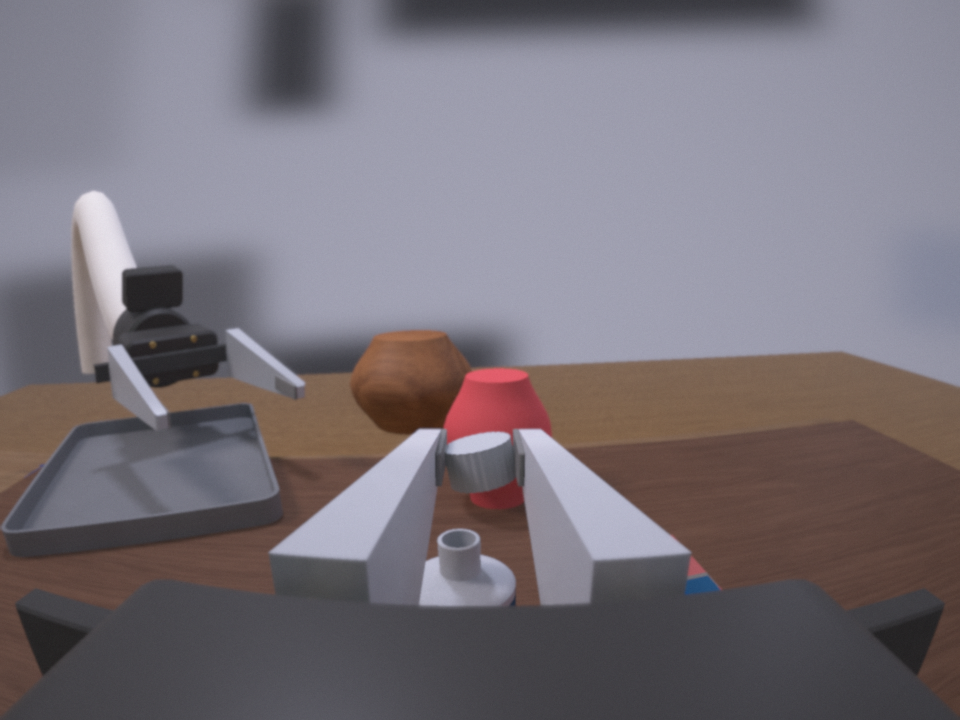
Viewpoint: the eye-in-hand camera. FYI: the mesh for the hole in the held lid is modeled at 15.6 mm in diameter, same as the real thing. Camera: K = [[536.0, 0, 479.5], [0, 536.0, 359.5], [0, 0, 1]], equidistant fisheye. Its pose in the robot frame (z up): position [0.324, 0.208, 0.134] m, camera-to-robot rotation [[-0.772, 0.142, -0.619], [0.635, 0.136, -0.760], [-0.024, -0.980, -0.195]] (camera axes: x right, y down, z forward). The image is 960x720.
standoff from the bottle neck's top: 22 mm
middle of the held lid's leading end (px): (484, 479)
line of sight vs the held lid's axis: 71°

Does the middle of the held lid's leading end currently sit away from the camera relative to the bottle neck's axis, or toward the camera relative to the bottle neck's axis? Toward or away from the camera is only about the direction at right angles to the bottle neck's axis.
toward

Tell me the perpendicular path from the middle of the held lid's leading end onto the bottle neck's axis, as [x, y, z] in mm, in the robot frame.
[5.0, -7.4, 0.0]

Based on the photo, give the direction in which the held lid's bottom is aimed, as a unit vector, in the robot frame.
[-0.08, 0.18, -0.98]
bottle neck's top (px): (458, 538)

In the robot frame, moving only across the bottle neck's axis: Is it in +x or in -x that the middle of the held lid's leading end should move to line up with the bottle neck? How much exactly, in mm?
5 mm +x
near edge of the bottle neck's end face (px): (458, 549)
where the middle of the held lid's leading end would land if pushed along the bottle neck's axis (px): (485, 542)

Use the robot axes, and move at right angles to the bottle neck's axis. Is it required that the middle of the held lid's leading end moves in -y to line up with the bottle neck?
yes

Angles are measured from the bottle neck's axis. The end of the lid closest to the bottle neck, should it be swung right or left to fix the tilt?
It should be swung left.

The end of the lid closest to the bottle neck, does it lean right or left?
It leans right.

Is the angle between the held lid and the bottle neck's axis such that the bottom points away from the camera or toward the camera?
toward

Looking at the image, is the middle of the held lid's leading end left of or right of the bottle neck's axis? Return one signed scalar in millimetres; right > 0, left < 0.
9

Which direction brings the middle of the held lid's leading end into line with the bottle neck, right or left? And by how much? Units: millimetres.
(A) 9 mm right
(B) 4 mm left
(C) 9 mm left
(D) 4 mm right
C
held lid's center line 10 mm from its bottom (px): (477, 448)
